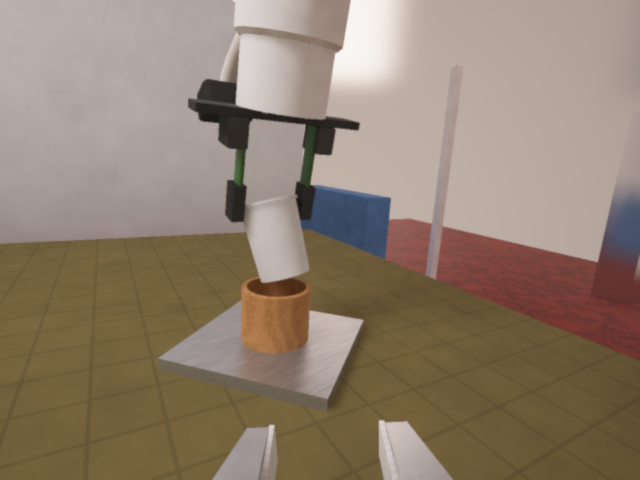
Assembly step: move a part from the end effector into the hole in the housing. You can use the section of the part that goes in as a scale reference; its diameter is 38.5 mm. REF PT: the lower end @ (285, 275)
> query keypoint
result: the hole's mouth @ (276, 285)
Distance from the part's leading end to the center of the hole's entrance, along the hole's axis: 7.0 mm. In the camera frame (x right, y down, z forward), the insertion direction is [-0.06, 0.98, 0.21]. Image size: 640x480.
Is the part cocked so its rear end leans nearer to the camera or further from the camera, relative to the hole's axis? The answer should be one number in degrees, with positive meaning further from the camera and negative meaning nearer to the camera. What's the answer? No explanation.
10

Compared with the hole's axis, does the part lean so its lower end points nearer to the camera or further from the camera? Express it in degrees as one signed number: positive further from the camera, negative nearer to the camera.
-10

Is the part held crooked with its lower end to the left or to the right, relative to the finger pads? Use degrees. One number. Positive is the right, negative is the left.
10

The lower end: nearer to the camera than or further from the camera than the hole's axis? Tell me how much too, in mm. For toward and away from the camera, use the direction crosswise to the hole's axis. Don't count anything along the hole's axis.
Unclear from this view: probably between 1.0 mm nearer and 9.0 mm further. I'd look again from closer, or from another side.

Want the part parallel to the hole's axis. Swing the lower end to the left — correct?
Yes

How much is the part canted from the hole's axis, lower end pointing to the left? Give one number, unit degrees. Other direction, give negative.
-16
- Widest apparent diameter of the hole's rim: 59 px
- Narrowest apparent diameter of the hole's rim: 20 px
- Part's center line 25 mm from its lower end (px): (277, 244)
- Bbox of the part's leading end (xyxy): [261, 268, 309, 282]
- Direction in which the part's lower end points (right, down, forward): [0.23, 0.97, 0.06]
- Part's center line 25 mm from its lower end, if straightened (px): (286, 244)
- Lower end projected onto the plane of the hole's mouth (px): (285, 283)
